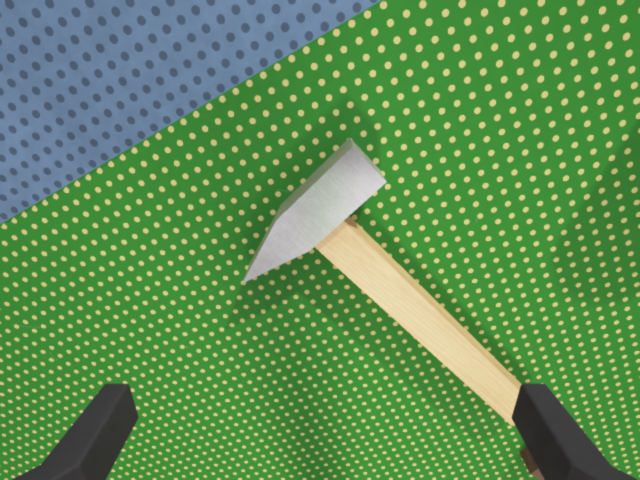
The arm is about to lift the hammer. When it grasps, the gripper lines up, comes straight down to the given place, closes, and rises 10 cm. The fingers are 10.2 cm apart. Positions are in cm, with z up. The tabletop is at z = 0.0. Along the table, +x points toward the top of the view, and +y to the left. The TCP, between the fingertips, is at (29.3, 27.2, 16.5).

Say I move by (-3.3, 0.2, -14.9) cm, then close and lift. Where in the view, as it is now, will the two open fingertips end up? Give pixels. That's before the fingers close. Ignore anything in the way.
(243, 256) and (397, 255)

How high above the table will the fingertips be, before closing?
1.5 cm

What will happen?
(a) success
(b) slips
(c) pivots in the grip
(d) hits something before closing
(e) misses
b
